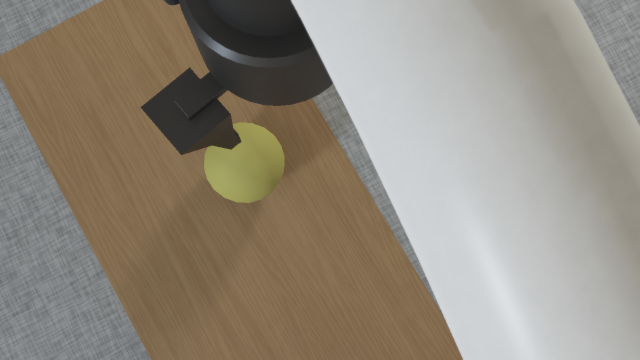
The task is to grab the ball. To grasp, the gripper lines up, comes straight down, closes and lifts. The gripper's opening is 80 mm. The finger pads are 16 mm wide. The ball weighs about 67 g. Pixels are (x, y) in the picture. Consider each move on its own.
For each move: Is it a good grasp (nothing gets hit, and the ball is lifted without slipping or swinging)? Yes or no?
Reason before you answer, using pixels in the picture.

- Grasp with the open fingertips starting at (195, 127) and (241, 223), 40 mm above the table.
Way in: clear.
The fingers overlap it by 17 mm from their tips.
They meet a corner or a slope.
That's too steep for friction to hold.
Answer: No

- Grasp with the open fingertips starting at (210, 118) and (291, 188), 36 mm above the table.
Way in: clear.
The fingers overlap it by 24 mm from their tips.
Width at the pads: 57 mm
Once gripped, the pads press on it about 10° from head-on.
Weight: about 67 g
Center of mass: (244, 162), 8 mm horizontally from the middle of where it's gripped
The pads can hold that.
Answer: Yes

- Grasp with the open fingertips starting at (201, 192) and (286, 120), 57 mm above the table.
Way in: clear.
The fingers overlap it by 3 mm from their tips.
They meet a corner or a slope.
That's too steep for friction to hold.
Answer: No
